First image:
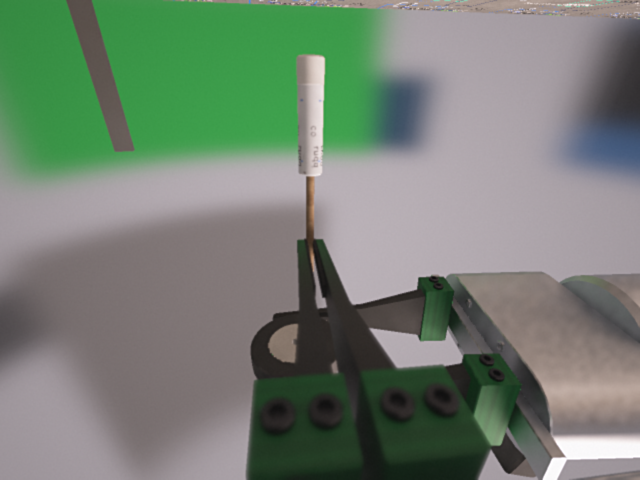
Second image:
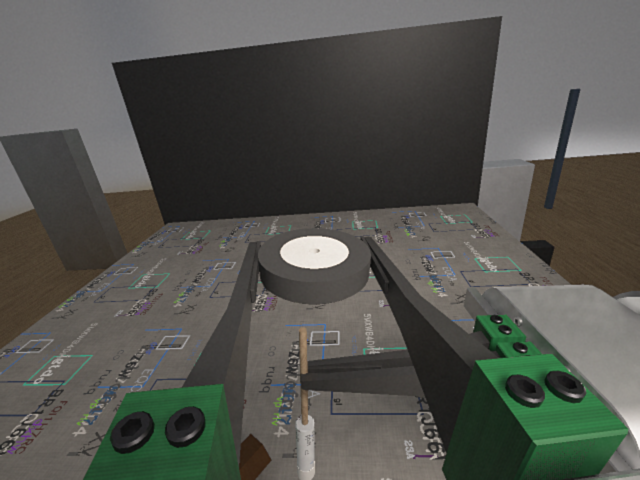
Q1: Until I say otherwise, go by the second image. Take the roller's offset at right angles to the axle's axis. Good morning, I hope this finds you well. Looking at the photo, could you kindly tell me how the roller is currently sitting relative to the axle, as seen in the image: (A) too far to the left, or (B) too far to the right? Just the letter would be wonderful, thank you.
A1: B
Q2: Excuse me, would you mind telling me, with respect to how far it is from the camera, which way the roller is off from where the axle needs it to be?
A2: Too far from the camera
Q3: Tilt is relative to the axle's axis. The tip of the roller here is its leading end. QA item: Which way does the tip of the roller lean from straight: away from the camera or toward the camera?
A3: The tip leans 2° away from the camera.
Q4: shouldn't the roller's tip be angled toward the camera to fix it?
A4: yes
